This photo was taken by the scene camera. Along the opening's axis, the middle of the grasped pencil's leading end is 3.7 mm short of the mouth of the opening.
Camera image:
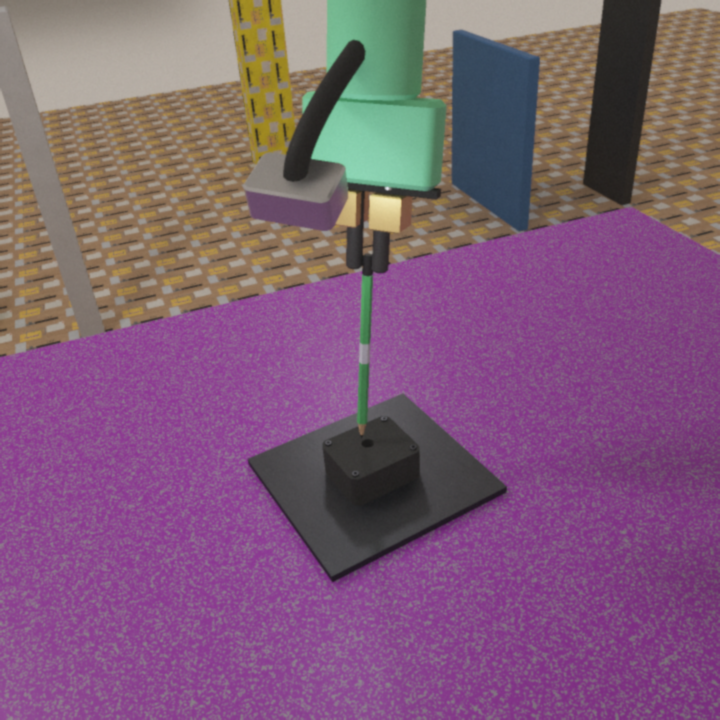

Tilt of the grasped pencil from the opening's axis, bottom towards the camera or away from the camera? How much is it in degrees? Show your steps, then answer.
If it were straight, the grasped pencil would be seen about 49° from end-on
It's seen about 59° from end-on
Its top leans 59 - 49 = 10° away from the camera, so its bottom points towards the camera
Final answer: towards, 10 degrees
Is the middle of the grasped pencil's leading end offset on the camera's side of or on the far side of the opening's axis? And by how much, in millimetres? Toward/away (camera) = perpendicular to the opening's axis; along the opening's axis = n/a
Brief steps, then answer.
Bottom at x=361, y=438, opening at x=367, y=443
Gap along the axis ≈ 3.7 mm
Pushed straight in, it lands at x=361, y=441
Its miss has a component of 2.0 px away from the camera
Scale that way ≈ 0.84 px/mm
Offset = 2.0 / 0.84 = 2.4 mm
Final answer: far side, 2.4 mm
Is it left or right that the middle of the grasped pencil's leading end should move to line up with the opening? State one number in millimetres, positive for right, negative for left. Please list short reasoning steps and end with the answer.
Bottom at x=361, y=438, opening at x=367, y=443
Gap along the axis ≈ 3.7 mm
Pushed straight in, it lands at x=361, y=441
Its miss has a component of 5.8 px left
Scale that way ≈ 1.27 px/mm
Offset = 5.8 / 1.27 = 4.6 mm
Final answer: +4.6
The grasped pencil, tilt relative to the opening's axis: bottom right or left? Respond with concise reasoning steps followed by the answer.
Bottom at x=361, y=438
50 mm back along its center line: x=363, y=381
If it were straight, that would be at x=357, y=387
The difference has a component of 6.6 px right
At about 1.33 px/mm, that's 6.6 / 1.33 = 5.0 mm
Its top leans asin(5.0 / 50) = 6° that way, so its bottom points left
Final answer: left
